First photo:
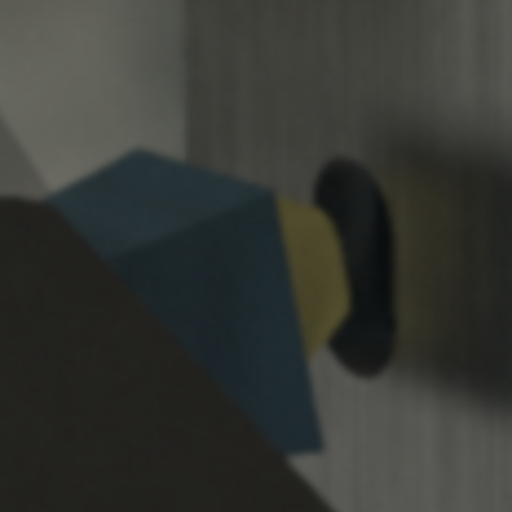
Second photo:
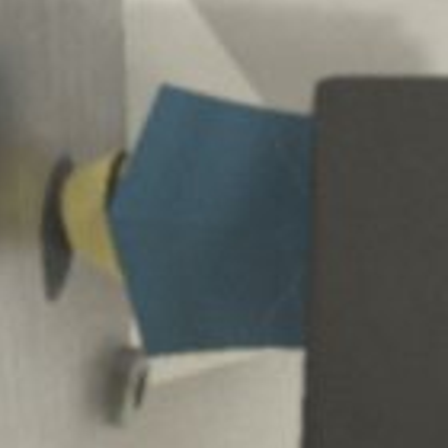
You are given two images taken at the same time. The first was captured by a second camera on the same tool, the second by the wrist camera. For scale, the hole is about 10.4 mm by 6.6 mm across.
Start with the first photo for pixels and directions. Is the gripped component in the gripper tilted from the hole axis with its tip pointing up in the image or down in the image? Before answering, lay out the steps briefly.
Tip at (324, 262)
10 mm back along its center line: (141, 322)
If it were straight, that would be at (136, 289)
The difference has a component of 33.0 px down in the image
At about 22.54 px/mm, that's 33.0 / 22.54 = 1.5 mm
Its back end leans asin(1.5 / 10) = 9° that way, so its tip points up in the image
Final answer: up
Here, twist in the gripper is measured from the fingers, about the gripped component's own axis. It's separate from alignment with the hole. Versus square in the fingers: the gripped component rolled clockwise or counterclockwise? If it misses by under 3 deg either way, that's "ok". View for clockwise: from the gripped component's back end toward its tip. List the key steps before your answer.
Across its tip, its midline runs from (313, 207) to (334, 316)
Square in the fingers, that would run from (323, 212) to (325, 311)
So it's rolled about 16° counterclockwise
Final answer: counterclockwise
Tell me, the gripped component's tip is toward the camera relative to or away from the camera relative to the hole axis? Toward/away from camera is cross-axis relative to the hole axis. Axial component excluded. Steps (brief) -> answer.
The first photo: tip at (324, 262), hole at (353, 267)
The second photo: tip at (74, 212), hole at (59, 227)
Let g be the gap along the axis, d the offset away from the first photo's camera, and s the offset downward in the first photo
s ≈ -0.4 mm
In the first photo it looks 1.2 mm out along the axis: 0.84 g + 0.54 d = 1.2
In the second photo it looks -1.1 mm across the axis (down is positive): -0.9 d - 0.43 s = -1.1
Solving: g = 0.5 mm, d = 1.4 mm
Final answer: away
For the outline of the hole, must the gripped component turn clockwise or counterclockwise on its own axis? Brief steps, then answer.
Across its tip, its midline runs from (313, 207) to (334, 316)
Matched to the hole, that would run from (315, 208) to (332, 315)
So it's rolled about 4° counterclockwise
Final answer: clockwise
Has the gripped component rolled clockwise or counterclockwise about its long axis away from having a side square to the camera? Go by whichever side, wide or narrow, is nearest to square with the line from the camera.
clockwise
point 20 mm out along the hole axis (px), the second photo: (372, 289)
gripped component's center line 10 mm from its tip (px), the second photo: (224, 224)
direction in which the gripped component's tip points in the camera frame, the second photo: [-0.93, 0.01, 0.37]
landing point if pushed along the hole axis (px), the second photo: (66, 210)
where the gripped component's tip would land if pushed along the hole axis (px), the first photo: (334, 260)
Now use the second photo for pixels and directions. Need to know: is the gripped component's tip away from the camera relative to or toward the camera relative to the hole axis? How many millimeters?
away, 1.0 mm
